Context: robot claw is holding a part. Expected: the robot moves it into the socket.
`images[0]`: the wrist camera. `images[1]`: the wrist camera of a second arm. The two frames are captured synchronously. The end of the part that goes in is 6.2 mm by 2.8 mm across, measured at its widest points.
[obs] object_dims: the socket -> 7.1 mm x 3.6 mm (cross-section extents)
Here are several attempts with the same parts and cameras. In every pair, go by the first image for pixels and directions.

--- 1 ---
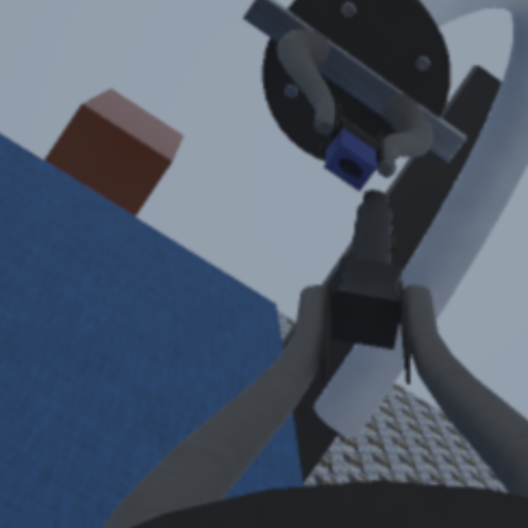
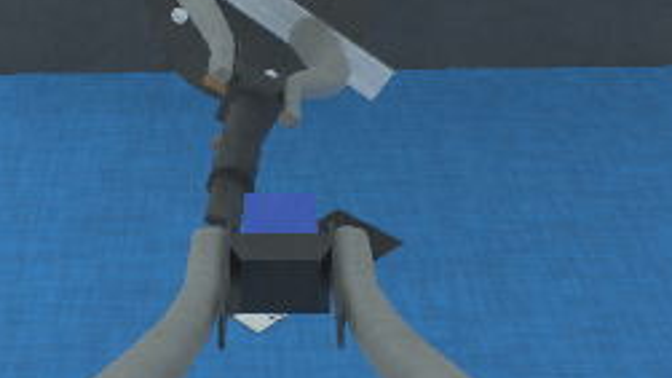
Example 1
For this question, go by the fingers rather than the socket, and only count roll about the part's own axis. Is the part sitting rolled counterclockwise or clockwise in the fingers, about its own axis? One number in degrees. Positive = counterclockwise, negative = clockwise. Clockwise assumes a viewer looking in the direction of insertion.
-9.7

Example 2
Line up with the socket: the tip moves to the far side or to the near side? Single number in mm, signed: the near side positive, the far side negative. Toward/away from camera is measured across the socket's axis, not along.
6.9

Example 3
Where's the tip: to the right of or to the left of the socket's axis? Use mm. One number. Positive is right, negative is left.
6.3

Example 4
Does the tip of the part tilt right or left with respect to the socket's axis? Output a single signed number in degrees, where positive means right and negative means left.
2.3

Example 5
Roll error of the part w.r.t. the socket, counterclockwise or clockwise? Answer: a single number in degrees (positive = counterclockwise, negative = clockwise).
25.8
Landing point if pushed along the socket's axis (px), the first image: [375, 194]

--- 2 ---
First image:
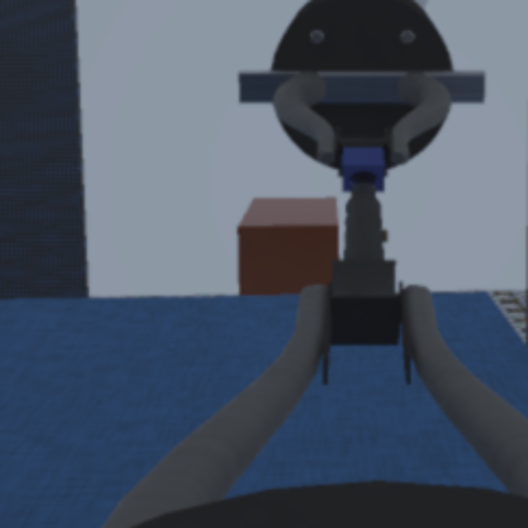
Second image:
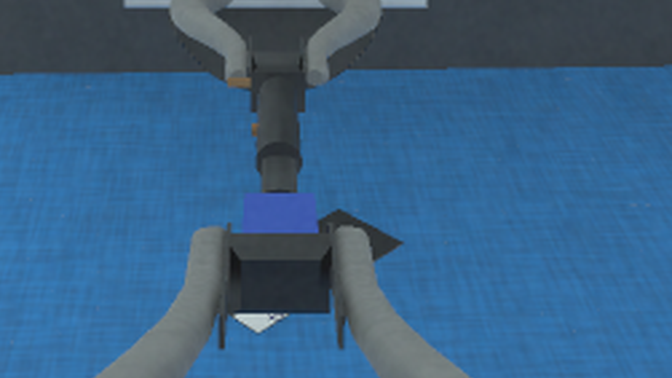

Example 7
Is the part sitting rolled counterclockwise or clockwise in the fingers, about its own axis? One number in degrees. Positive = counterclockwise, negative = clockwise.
0.0

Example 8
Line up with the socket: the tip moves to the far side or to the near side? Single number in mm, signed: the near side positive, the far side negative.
0.0

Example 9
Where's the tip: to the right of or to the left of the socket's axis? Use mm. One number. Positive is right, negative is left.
0.0

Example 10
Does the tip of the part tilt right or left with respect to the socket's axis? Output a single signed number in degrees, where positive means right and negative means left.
0.0

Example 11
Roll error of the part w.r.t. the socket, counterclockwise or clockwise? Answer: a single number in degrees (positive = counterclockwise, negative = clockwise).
0.0
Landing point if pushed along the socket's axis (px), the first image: [363, 178]

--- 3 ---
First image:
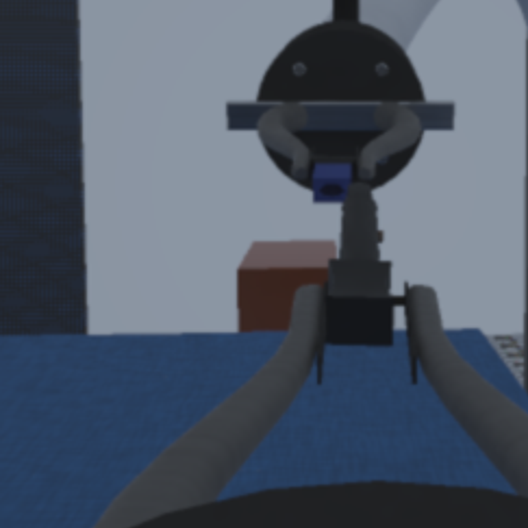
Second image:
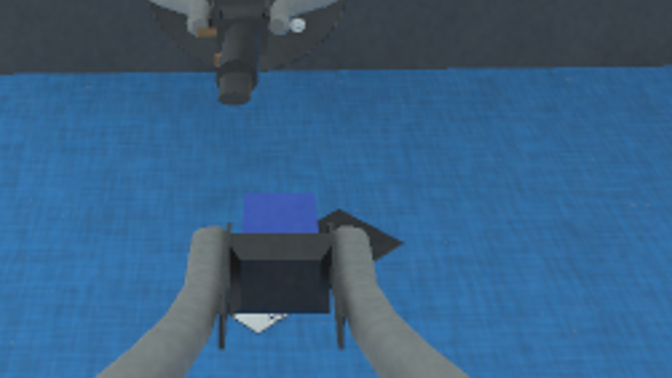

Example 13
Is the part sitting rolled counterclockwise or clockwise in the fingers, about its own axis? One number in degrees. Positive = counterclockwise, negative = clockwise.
-2.1

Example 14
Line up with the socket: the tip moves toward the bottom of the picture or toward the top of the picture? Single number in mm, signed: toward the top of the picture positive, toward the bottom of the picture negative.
-9.3

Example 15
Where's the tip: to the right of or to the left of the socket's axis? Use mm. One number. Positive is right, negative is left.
8.2

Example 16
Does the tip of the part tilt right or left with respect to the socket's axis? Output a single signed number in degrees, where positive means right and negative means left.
-0.1

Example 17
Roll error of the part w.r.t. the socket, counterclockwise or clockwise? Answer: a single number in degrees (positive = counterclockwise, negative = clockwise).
-2.1
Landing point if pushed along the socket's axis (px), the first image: [359, 159]

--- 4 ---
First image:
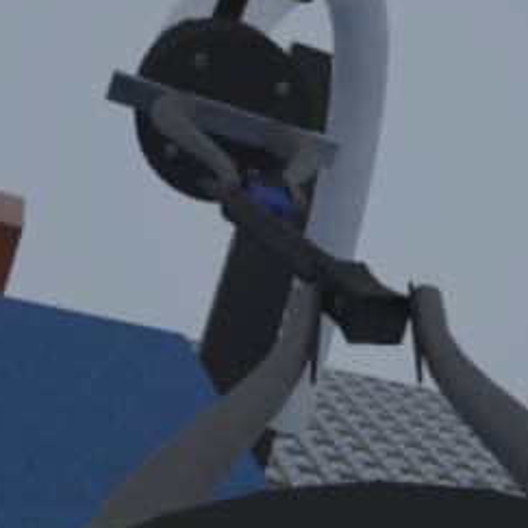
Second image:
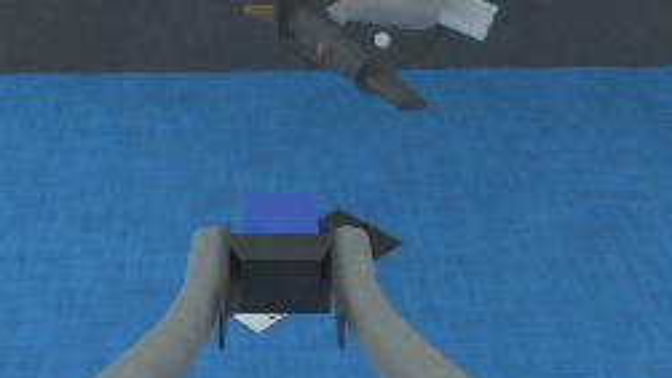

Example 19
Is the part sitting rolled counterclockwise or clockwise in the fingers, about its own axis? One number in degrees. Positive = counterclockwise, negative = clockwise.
-19.0

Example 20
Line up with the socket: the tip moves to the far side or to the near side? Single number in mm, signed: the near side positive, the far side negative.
-23.1

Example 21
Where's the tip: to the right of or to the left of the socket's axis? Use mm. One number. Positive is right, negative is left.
-11.5

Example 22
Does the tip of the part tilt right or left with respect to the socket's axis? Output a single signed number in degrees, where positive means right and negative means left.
-14.9

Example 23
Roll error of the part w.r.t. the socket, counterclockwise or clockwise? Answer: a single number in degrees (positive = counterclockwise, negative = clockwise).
3.4
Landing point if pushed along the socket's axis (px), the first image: [200, 157]
